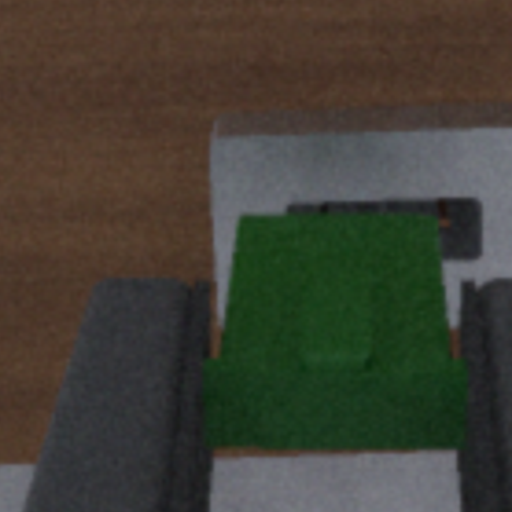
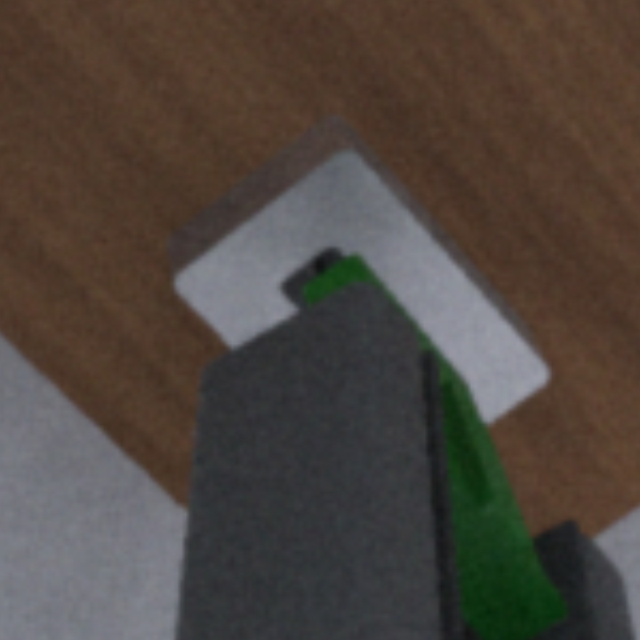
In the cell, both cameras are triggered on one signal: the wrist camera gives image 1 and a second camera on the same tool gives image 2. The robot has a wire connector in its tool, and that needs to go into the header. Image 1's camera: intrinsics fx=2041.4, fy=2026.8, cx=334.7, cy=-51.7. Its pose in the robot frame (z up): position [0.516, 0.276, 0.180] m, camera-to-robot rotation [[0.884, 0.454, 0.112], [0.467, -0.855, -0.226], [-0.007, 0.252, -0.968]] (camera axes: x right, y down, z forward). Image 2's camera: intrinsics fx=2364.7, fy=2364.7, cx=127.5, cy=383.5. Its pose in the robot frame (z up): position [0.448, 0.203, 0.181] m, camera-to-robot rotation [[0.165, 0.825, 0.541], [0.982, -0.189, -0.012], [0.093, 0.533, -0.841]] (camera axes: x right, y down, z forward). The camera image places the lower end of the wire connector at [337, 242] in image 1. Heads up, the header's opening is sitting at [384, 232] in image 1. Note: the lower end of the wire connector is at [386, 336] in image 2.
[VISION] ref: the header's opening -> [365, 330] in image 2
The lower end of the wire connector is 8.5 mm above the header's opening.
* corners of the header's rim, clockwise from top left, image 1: [284, 203], [481, 196], [483, 260], [287, 266]
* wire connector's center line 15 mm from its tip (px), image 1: [336, 325]
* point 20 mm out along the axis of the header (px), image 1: [388, 337]
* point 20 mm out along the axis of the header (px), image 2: [415, 474]
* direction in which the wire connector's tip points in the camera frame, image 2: [-0.09, -0.53, 0.84]
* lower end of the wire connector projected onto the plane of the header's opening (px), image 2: [366, 279]
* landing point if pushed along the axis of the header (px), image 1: [338, 202]
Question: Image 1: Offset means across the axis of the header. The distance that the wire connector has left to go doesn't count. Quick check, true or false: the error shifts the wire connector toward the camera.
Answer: True
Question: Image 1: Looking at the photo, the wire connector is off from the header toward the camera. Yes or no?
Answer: Yes
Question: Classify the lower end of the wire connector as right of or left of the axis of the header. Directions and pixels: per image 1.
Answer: left
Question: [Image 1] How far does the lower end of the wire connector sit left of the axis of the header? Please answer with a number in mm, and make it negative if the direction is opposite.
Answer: +3.7
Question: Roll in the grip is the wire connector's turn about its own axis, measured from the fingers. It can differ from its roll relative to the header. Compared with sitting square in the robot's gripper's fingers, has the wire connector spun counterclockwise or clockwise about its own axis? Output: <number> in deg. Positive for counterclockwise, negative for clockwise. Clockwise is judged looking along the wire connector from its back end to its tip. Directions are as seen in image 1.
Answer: 0
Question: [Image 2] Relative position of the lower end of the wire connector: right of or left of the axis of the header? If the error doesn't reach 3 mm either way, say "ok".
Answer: ok
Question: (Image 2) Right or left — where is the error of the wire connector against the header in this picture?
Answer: Right
